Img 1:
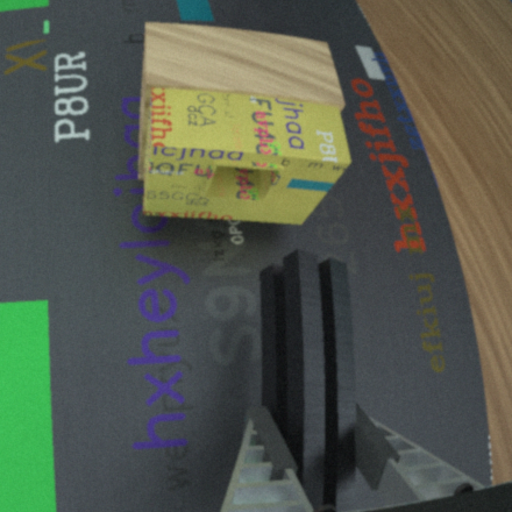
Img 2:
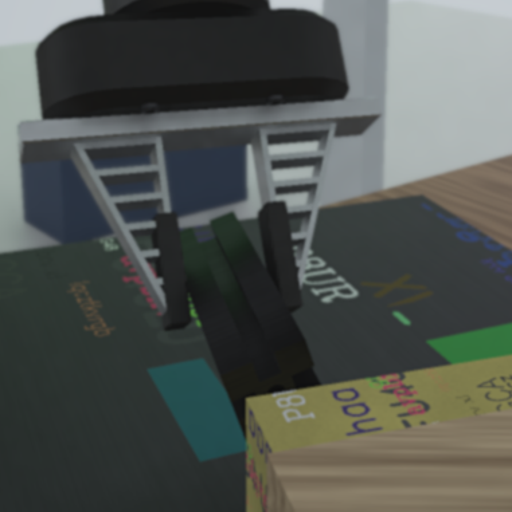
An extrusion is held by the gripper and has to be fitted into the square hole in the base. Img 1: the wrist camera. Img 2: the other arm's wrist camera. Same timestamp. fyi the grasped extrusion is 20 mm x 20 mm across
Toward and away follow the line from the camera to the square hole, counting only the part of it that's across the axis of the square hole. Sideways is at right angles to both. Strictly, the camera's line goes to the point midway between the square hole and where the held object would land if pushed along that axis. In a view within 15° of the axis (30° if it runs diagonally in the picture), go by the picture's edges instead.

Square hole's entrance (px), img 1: (241, 184)
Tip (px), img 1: (302, 267)
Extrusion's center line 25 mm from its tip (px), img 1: (307, 345)
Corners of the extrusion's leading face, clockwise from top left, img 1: (259, 271), (297, 248), (346, 262), (306, 282)
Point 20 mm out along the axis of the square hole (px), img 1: (245, 240)
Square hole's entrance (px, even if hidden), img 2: (400, 442)
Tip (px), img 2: (276, 393)
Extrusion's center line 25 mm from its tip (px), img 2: (251, 340)
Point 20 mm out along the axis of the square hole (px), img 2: (366, 395)
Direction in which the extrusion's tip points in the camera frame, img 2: [0.33, 0.29, -0.90]
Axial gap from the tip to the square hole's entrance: 27.7 mm
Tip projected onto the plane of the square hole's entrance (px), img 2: (313, 460)
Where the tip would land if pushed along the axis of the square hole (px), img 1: (294, 189)

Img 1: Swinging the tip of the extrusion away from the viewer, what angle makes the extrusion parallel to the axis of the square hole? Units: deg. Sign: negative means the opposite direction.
-3

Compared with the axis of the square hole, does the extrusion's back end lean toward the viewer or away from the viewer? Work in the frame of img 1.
Toward

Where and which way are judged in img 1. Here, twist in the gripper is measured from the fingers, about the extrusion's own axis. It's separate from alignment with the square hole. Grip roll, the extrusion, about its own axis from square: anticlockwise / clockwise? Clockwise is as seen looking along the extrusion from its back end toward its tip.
Clockwise

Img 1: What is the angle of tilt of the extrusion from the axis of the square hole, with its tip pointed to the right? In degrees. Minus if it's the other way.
1

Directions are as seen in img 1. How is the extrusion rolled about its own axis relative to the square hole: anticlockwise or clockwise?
Clockwise

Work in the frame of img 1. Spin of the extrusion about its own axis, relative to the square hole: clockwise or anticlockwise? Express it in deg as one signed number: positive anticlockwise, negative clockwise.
-18

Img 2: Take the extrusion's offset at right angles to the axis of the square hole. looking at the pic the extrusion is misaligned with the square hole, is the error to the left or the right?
to the left

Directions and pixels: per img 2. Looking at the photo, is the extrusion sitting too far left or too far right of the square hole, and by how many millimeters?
Too far left, 16.4 mm
